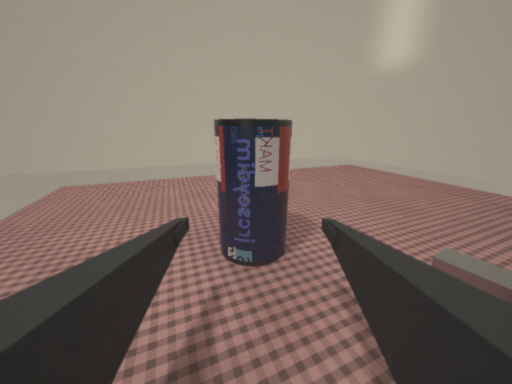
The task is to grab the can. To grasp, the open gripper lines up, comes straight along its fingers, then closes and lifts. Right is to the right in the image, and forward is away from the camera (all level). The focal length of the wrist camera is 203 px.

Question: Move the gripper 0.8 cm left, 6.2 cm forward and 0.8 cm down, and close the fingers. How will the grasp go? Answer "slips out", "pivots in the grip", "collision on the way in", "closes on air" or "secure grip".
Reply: secure grip

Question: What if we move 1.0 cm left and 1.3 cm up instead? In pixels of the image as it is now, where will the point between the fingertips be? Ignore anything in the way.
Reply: (238, 203)

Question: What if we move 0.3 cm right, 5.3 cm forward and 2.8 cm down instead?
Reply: (259, 224)

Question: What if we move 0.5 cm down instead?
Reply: (255, 229)

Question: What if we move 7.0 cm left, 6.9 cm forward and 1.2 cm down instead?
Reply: (181, 201)

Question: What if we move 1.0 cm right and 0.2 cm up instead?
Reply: (272, 220)

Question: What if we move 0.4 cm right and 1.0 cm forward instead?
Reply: (261, 216)

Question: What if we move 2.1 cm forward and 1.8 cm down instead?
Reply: (255, 233)

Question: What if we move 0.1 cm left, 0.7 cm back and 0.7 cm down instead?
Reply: (253, 238)
